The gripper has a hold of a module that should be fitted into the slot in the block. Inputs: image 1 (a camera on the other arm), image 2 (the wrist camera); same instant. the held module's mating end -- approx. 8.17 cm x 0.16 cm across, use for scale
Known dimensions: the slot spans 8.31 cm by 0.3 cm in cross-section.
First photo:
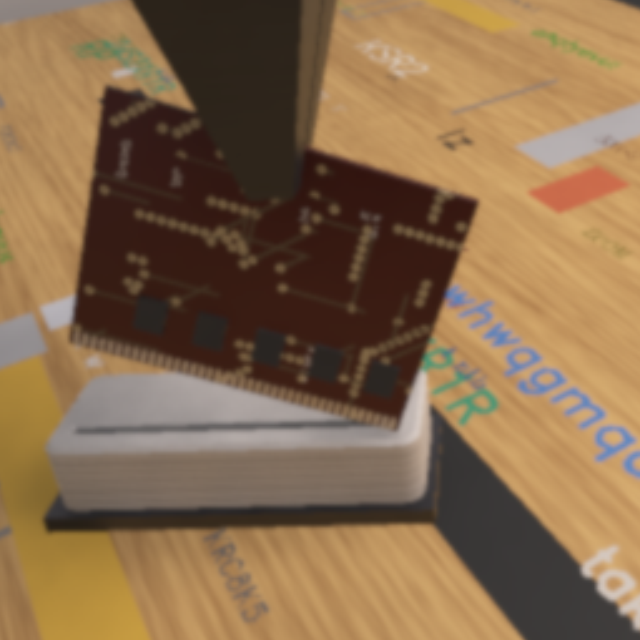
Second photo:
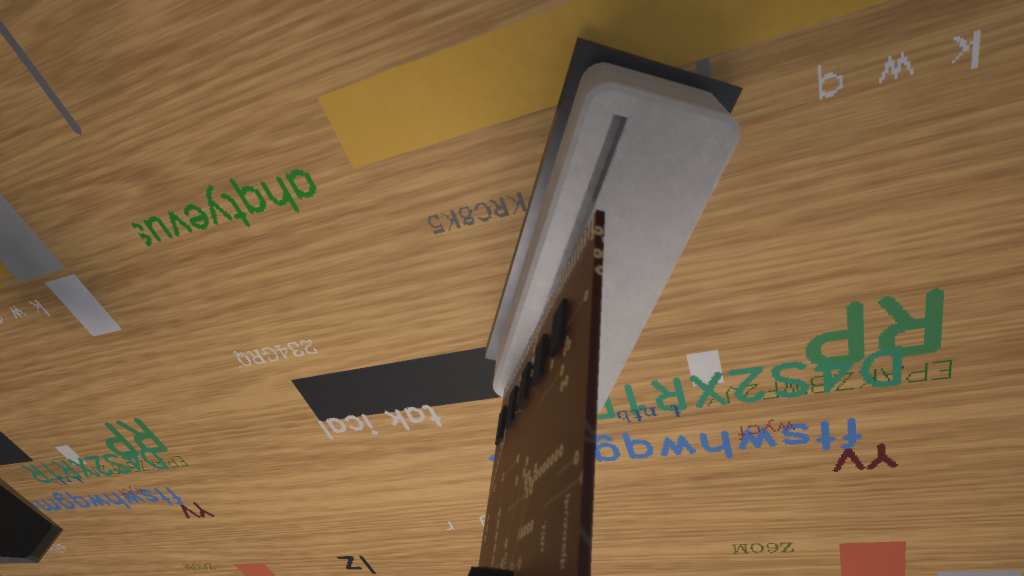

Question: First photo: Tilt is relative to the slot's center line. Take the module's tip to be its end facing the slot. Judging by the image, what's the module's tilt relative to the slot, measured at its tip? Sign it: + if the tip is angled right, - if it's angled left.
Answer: -20°
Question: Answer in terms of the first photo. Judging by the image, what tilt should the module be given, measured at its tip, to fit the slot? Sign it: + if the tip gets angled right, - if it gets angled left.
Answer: 20°
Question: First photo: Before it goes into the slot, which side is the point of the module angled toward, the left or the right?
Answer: It's angled toward the left.
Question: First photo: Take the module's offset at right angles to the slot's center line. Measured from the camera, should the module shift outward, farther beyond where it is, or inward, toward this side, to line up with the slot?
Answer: Outward
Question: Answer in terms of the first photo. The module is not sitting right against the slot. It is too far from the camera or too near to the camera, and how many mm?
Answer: Too near to the camera, by 5 mm.
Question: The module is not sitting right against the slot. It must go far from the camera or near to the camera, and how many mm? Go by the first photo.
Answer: Far from the camera, by 5 mm.
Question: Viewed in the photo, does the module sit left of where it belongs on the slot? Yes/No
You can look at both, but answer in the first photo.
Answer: No
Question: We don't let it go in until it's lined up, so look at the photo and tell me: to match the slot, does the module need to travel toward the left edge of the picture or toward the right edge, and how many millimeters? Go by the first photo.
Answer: Toward the left edge, 3 mm
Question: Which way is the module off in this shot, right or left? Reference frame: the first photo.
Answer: It's off to the right.
